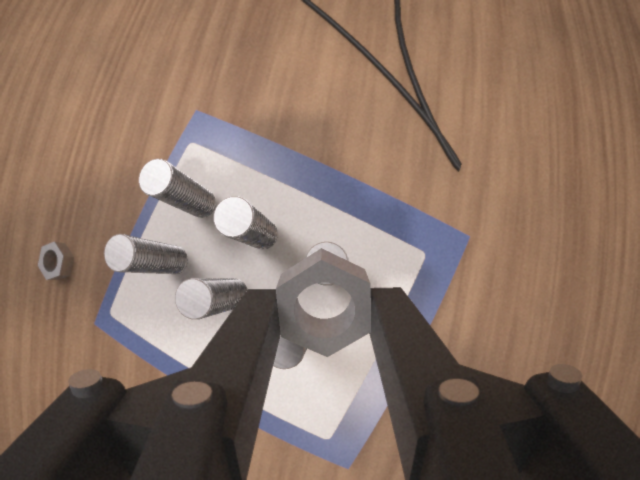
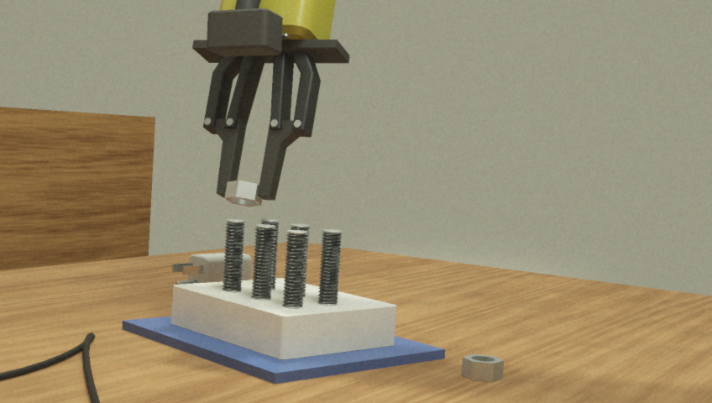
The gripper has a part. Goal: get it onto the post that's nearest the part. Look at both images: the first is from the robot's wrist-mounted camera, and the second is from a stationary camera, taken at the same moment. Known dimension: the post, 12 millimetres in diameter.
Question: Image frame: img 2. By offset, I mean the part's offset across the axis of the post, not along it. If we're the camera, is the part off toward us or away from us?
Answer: away from us
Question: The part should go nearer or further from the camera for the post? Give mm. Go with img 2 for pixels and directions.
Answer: Nearer, 7 mm.
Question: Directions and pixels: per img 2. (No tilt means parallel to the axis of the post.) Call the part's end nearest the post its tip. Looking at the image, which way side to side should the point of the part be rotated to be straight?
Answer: Right
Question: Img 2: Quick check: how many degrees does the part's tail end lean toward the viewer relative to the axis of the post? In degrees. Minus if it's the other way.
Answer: -17
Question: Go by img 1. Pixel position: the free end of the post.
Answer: (326, 263)
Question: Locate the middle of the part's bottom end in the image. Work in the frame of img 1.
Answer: (324, 293)
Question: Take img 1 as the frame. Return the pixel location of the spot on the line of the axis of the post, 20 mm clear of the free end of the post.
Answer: (323, 259)
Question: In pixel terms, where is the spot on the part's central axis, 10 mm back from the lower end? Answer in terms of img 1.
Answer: (324, 310)
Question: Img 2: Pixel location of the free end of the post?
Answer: (235, 220)
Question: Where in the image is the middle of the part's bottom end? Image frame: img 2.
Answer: (242, 202)
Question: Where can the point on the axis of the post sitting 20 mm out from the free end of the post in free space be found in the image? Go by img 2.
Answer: (237, 186)
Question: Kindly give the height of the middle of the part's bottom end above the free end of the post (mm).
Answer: 10
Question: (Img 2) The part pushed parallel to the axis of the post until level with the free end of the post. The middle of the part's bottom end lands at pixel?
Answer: (241, 219)
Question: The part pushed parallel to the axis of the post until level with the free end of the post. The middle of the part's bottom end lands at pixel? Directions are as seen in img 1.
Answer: (325, 292)
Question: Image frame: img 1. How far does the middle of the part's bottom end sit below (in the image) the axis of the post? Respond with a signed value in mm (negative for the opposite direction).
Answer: +8
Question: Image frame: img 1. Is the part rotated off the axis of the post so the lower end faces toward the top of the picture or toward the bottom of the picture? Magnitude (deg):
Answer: 18° up
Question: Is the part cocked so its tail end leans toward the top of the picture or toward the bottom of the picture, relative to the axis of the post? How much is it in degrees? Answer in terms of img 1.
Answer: 18° down
